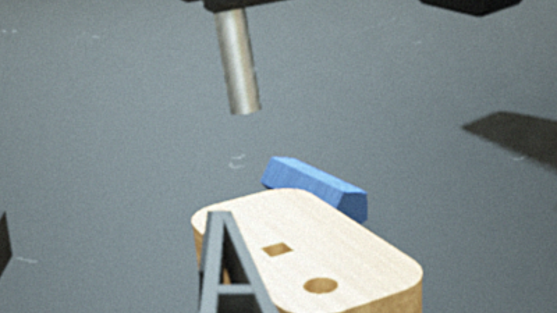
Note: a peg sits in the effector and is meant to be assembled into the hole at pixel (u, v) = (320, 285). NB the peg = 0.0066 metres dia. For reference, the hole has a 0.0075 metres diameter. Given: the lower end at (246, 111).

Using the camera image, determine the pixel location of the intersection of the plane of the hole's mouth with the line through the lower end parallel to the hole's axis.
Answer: (258, 242)

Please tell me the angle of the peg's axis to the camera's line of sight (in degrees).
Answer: 82

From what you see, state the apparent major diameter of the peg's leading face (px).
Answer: 31

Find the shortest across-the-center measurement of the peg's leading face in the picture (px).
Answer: 5

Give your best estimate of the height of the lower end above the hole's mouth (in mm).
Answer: 31

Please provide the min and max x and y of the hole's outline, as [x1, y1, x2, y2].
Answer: [302, 276, 339, 294]

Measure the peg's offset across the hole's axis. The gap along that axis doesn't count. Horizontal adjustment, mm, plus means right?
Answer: 13 mm

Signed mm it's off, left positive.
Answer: 13 mm

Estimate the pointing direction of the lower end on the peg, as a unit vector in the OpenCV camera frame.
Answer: [0.16, 0.93, 0.32]

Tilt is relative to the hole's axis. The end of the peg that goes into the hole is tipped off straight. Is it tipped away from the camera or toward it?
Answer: toward

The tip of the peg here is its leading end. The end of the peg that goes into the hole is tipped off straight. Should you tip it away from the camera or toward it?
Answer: away

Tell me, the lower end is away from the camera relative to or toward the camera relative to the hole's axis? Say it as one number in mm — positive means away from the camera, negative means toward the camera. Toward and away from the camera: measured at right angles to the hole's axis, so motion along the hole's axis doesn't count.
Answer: 22

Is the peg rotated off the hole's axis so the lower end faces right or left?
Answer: right

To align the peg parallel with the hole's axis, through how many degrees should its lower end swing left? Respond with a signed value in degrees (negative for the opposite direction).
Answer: 5
